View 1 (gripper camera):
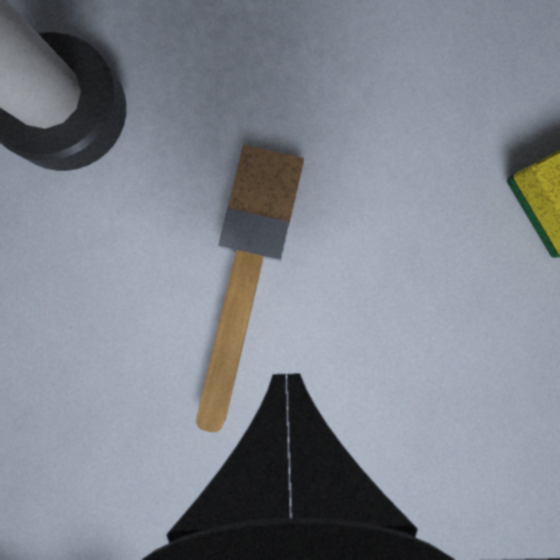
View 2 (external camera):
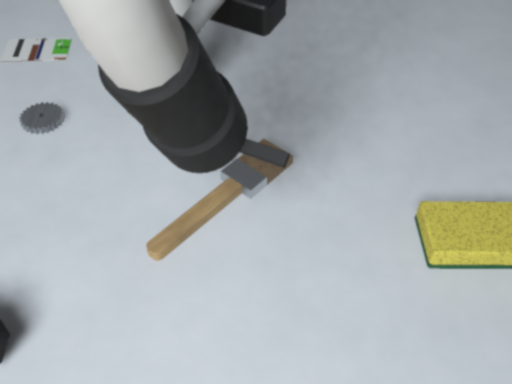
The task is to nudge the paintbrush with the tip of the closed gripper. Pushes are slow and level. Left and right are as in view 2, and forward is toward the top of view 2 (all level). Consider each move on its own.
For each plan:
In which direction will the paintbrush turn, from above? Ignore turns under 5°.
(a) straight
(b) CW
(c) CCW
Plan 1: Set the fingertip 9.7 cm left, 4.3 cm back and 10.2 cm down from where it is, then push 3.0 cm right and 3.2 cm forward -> a
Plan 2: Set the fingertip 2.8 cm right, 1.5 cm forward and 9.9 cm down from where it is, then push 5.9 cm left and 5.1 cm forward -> b
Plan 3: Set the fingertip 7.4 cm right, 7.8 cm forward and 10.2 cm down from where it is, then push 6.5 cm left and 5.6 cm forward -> c
